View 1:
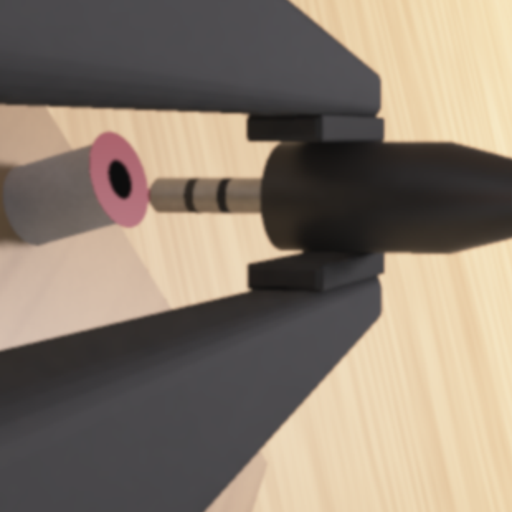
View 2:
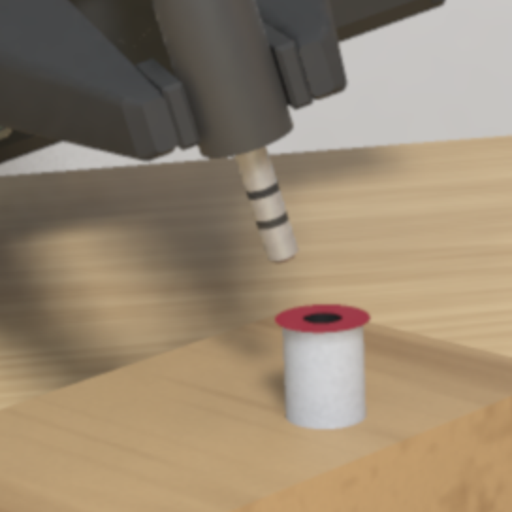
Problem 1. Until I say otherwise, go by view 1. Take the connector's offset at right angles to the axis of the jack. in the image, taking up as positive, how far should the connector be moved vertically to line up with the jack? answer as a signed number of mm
+2 mm

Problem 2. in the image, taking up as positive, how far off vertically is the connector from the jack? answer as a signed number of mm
-2 mm

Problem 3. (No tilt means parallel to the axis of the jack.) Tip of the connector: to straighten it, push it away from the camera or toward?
Toward

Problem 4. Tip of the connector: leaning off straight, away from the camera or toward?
Away

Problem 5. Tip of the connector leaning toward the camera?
No

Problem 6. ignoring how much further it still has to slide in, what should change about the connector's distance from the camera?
make it farther

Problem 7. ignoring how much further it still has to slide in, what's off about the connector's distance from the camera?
it's too close

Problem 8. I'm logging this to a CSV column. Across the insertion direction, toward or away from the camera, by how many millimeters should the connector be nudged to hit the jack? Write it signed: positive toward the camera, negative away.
-4

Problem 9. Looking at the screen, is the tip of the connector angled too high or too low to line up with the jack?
Too high

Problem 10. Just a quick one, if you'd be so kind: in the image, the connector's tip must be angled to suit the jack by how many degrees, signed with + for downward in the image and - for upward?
+14.5°
